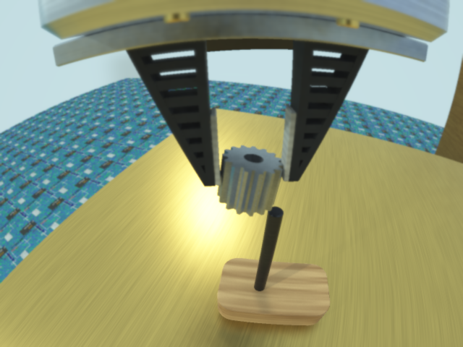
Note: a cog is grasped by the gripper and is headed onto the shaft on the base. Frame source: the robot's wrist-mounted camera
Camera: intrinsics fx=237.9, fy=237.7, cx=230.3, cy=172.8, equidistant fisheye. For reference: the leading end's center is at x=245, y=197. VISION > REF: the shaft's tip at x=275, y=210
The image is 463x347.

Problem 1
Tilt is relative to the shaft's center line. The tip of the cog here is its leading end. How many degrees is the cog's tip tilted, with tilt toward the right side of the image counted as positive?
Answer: -5.6°
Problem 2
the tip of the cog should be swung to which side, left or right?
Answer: right
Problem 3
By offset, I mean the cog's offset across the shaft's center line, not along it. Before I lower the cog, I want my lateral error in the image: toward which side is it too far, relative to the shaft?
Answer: The left.
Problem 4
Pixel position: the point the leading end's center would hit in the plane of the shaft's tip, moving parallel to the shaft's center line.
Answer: x=244, y=215
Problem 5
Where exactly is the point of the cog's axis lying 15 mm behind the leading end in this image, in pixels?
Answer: x=252, y=162
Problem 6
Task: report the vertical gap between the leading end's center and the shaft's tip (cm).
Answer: 0.91 cm
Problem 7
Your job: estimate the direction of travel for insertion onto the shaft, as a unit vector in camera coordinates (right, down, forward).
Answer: [-0.02, 0.84, 0.55]
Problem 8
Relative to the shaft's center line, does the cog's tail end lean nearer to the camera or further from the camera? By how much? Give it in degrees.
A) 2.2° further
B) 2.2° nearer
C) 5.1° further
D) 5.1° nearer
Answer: C
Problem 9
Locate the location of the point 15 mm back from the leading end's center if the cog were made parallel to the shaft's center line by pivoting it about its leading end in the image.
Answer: x=248, y=163
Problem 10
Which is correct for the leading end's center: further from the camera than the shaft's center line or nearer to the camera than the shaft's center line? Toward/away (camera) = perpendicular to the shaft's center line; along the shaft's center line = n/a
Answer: Nearer
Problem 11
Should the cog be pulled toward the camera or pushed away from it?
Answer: pushed
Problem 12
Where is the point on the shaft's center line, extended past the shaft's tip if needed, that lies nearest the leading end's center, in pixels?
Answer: x=279, y=193
